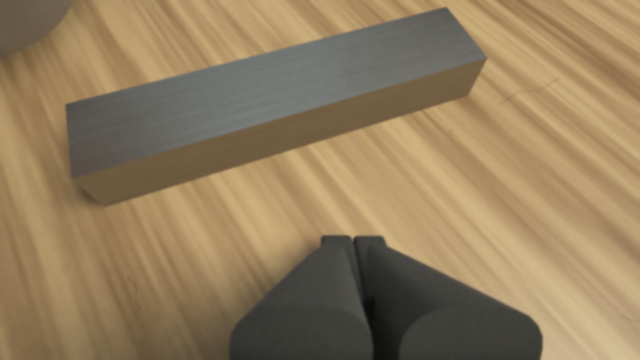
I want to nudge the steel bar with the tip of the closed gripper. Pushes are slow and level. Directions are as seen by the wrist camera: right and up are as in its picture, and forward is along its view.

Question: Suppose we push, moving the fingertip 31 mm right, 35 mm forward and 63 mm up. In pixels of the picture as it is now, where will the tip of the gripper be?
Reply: (426, 68)

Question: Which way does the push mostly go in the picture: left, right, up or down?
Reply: up

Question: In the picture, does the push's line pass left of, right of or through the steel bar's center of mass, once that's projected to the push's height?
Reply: Right of it

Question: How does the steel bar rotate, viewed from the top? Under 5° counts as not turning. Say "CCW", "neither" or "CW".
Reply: CCW

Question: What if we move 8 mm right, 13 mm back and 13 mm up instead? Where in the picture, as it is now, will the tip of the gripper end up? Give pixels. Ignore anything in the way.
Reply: (390, 214)

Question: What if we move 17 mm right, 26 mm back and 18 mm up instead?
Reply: (440, 193)
